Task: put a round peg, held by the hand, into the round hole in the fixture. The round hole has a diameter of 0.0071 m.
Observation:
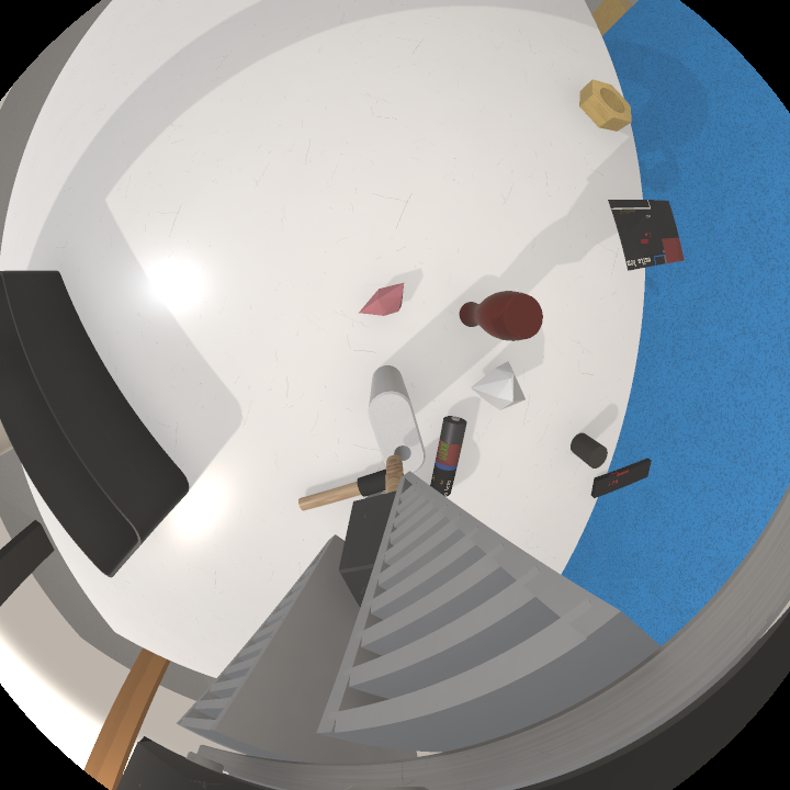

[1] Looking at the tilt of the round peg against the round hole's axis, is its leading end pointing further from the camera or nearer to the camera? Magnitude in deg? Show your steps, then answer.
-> If it were straight, the round peg would be seen about 28° from end-on
It's seen about 23° from end-on
Its rear end leans 28 - 23 = 5° nearer to the camera, so its leading end points further from the camera
Final answer: further, 5°
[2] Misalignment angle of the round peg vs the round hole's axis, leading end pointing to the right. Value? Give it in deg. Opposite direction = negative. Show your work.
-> Leading end at (394, 461)
20 mm back along its center line: (395, 484)
If it were straight, that would be at (396, 489)
The difference has a component of 1.2 px to the left
At about 3.04 px/mm, that's 1.2 / 3.04 = 0.4 mm
Its rear end leans asin(0.4 / 20) = 1° that way, so its leading end points to the right
Final answer: +1
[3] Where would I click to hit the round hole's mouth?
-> (402, 453)
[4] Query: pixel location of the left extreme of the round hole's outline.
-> (394, 454)
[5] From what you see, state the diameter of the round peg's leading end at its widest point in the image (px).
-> 11 px
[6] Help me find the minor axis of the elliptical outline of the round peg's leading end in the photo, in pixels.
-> 10 px
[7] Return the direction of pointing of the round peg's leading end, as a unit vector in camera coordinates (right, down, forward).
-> [0.00, -0.17, 0.99]
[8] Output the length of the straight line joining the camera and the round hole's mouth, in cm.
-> 12.4 cm
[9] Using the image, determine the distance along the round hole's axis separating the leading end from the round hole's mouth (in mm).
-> 6.1 mm
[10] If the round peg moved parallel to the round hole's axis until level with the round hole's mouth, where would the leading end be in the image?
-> (393, 454)
